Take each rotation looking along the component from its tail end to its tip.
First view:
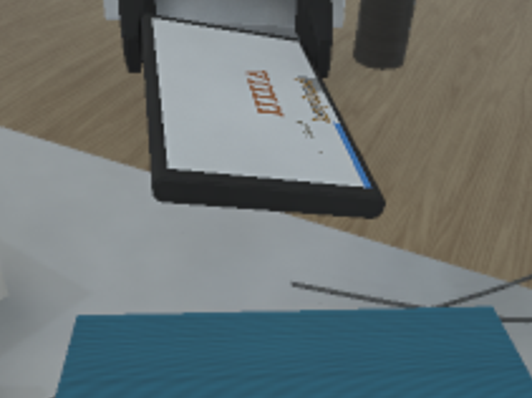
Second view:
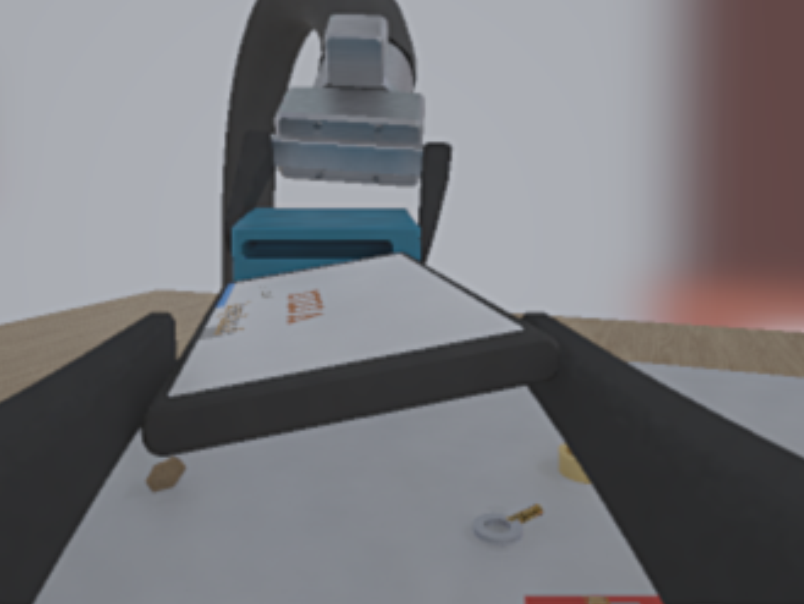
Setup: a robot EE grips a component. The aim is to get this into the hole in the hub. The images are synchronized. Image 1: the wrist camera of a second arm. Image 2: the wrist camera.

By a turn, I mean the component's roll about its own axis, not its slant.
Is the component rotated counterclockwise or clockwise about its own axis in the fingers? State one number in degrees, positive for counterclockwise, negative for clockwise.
9
